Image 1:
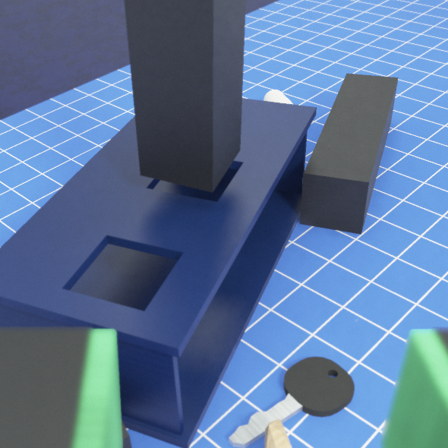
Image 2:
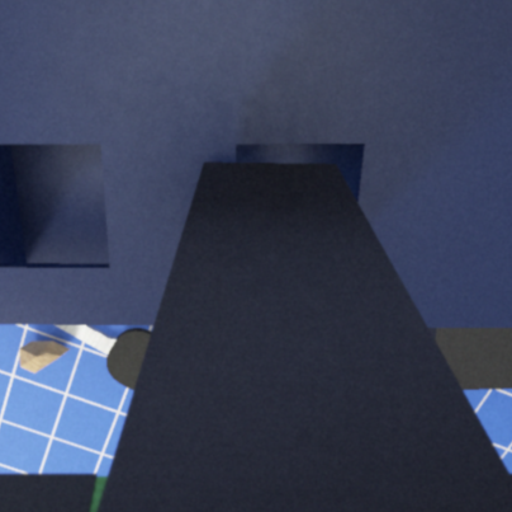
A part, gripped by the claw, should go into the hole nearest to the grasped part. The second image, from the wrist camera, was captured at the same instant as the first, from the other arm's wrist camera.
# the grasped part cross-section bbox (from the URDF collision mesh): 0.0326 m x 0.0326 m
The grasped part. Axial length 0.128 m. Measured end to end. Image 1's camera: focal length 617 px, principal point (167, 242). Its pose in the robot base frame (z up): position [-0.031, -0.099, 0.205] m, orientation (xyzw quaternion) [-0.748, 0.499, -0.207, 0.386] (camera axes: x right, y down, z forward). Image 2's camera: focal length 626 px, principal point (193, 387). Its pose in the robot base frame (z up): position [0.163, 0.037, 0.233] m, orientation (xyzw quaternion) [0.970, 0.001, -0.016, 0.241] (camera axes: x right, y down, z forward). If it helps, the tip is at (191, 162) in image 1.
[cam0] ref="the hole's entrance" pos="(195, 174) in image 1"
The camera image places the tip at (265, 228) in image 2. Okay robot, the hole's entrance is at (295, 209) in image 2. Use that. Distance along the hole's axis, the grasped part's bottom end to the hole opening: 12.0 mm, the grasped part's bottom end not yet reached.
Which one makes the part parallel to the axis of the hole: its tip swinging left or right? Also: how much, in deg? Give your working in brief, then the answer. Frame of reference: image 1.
Tip at (191, 162)
50 mm back along its center line: (188, 51)
If it were straight, that would be at (184, 48)
The difference has a component of 3.9 px right
At about 2.67 px/mm, that's 3.9 / 2.67 = 1.5 mm
Its tail end leans asin(1.5 / 50) = 2° that way, so its tip points left
Answer: 2° right
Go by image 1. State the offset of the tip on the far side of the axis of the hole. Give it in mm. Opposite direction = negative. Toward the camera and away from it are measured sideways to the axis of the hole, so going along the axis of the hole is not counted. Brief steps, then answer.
Image 1: tip at (191, 162), hole at (195, 174)
Image 2: tip at (265, 228), hole at (295, 209)
Let g be the gap along the axis, d the offset away from image 1's camera, and s the offset to the right in image 1
s ≈ -1.7 mm
In image 1 it looks 5.4 mm out along the axis: 0.85 g + 0.53 d = 5.4
In image 2 it looks -8.9 mm across the axis (right is positive): 0.99 d - 0.11 s = -8.9
Solving: g = 12.1 mm, d = -9.2 mm
Answer: -9.2
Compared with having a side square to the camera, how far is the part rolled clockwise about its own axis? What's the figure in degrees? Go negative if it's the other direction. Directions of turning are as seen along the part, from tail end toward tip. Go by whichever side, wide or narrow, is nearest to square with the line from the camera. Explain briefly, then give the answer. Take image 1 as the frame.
Across its tip, its midline runs from (156, 154) to (227, 170)
Square to the camera, that would run from (153, 163) to (229, 161)
So it's rolled about 24° clockwise
Answer: 24
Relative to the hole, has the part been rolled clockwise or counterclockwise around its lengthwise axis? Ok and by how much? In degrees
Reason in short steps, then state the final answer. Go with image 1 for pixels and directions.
Across its tip, its midline runs from (156, 154) to (227, 170)
Matched to the hole, that would run from (156, 155) to (227, 170)
So it's rolled about 0°
Answer: 0°
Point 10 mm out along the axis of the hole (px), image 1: (194, 155)
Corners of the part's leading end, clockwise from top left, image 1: (172, 136), (240, 150), (212, 192), (140, 175)
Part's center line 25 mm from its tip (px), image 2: (268, 260)
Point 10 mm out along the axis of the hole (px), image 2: (300, 217)
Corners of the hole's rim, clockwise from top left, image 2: (236, 143), (364, 143), (350, 269), (233, 268)
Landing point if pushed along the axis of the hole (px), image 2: (262, 217)
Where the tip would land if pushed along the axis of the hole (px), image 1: (192, 186)
